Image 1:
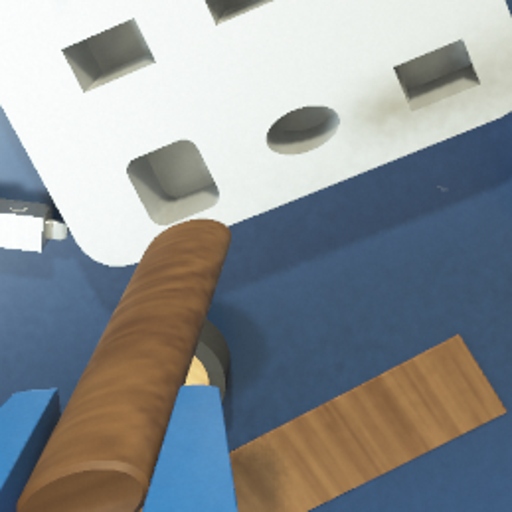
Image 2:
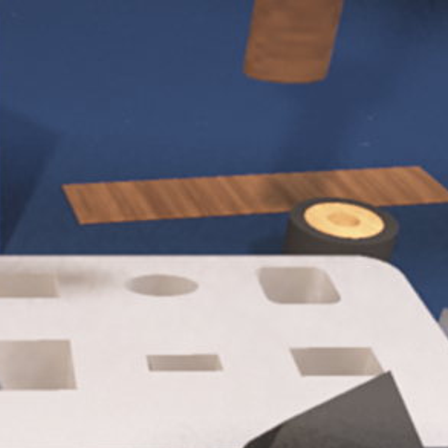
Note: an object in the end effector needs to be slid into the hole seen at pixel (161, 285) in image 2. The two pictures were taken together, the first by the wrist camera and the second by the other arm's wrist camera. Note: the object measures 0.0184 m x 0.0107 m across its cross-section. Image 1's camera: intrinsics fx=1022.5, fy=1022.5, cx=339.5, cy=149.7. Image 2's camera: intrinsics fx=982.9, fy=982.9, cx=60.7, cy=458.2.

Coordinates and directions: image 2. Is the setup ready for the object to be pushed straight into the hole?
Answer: Not yet. Twist the object 2° clockwise, as seen from its back end. Shift the object 2.1 cm to the left and 0.5 cm toward the viewer. Then slide it straight in.

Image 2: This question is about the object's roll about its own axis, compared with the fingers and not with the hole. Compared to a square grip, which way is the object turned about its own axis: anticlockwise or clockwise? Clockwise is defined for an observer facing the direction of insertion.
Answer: Anticlockwise

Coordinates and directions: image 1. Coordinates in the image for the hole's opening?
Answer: (302, 130)

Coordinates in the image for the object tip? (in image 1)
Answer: (188, 246)

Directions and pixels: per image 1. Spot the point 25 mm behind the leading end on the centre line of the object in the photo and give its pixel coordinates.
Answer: (162, 307)

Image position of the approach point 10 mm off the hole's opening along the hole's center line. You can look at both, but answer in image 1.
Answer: (300, 143)

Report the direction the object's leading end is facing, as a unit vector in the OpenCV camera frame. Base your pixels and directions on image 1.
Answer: [0.03, -0.33, 0.95]

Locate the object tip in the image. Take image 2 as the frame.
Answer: (284, 76)

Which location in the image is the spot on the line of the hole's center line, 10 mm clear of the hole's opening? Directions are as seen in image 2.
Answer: (165, 248)

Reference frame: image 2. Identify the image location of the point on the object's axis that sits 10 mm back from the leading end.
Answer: (293, 27)

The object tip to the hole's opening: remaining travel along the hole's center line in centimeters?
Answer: 5.1 cm

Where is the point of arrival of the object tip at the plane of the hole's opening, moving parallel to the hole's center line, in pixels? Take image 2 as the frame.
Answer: (247, 286)

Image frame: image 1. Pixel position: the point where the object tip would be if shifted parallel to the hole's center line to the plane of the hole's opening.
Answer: (220, 160)
